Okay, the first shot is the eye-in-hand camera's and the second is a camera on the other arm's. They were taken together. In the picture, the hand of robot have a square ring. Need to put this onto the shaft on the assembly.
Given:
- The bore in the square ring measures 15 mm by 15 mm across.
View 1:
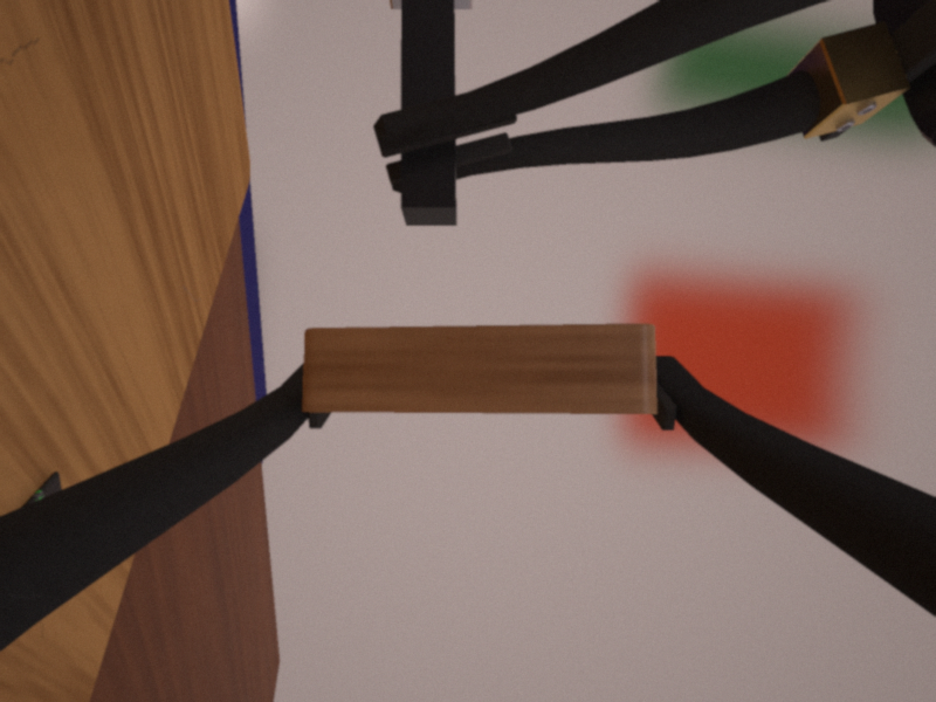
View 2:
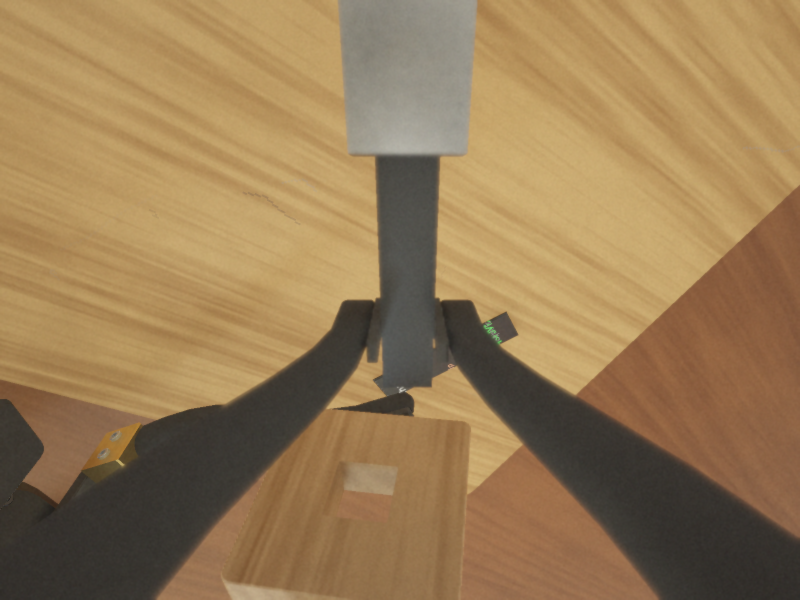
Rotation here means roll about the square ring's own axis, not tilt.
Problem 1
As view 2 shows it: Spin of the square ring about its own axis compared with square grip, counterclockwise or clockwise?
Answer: Clockwise
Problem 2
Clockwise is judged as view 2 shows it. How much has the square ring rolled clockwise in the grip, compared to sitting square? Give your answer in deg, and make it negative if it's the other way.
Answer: 6
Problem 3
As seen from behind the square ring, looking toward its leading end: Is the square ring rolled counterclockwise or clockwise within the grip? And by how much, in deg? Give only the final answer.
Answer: 6° counterclockwise
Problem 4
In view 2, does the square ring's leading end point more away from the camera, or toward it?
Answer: Toward
